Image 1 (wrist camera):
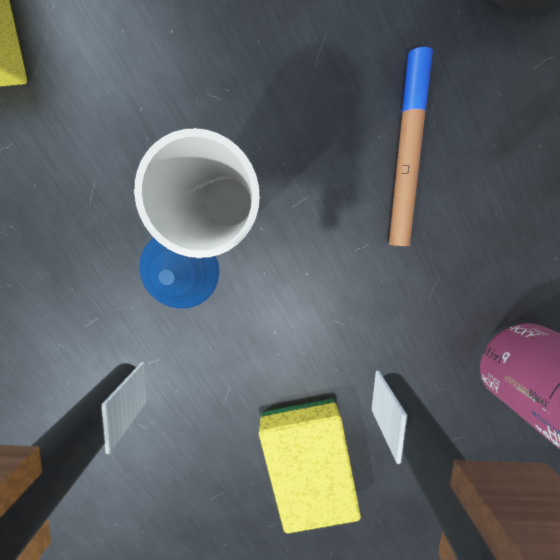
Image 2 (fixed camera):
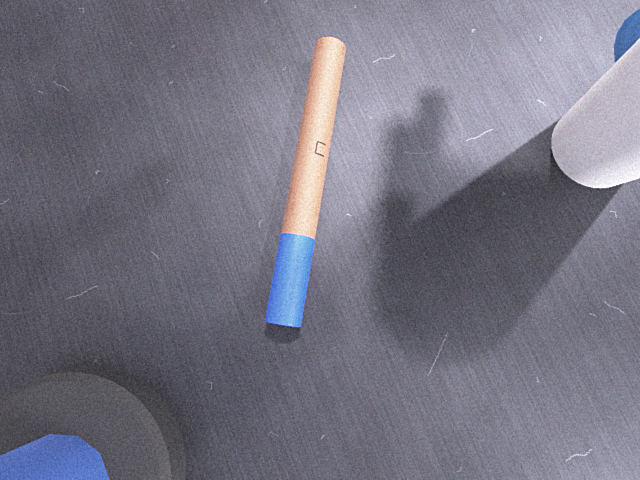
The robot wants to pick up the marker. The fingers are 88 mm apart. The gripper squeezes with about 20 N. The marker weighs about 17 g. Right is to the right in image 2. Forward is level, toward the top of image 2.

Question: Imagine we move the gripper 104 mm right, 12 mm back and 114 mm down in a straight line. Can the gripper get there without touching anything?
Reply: Yes.
